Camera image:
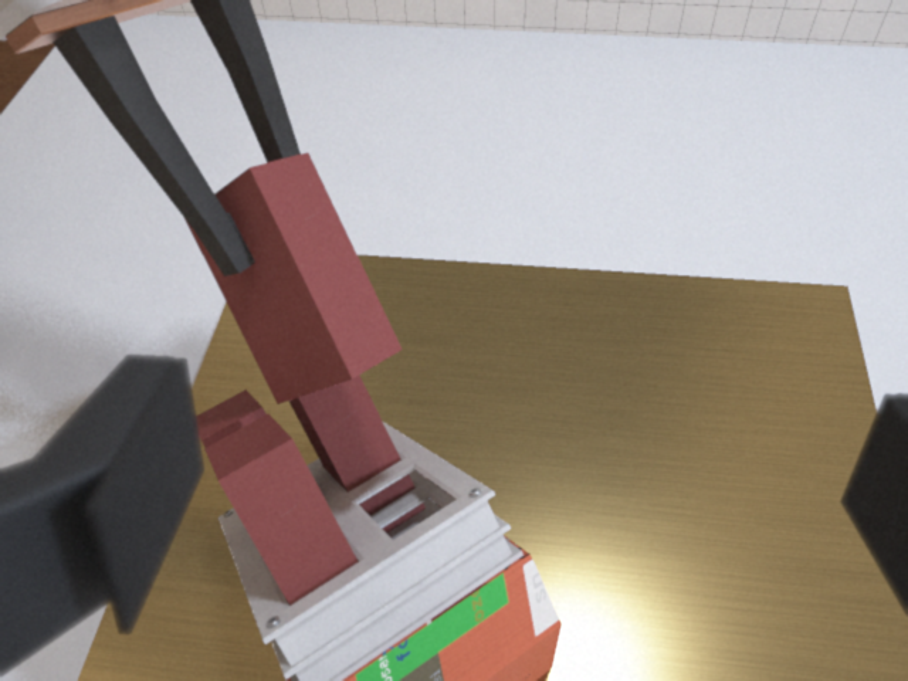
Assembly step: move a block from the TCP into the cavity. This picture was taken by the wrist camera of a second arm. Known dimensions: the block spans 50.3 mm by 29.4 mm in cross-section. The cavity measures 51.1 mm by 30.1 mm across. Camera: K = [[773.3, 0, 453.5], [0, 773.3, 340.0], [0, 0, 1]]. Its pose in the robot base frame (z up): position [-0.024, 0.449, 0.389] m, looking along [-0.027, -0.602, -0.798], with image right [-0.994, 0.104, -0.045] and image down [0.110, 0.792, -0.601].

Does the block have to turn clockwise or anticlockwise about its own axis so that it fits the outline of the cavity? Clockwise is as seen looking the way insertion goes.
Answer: clockwise
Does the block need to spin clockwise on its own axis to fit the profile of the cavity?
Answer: yes
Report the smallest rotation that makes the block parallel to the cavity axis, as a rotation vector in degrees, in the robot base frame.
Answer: [-8, -3, 1]
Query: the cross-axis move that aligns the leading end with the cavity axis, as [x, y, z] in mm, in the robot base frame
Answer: [-1.0, -0.5, 0.0]
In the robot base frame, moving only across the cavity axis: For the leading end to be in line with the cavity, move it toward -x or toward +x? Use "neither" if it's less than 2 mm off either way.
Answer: neither
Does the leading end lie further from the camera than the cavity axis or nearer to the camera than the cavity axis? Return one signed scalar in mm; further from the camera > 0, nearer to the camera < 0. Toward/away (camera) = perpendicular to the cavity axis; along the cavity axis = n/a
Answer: -0.1
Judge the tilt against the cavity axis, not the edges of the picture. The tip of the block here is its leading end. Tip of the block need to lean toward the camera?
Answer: No
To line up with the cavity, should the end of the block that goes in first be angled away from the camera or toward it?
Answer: away
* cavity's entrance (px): x=403, y=499
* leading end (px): x=338, y=377
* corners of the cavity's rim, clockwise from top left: x=355, y=500, x=412, y=466, x=456, y=497, x=392, y=538
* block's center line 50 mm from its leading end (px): x=283, y=264
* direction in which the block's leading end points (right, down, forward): [0.42, 0.90, 0.11]
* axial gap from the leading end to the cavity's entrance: 60.2 mm
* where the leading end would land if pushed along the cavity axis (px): x=400, y=500
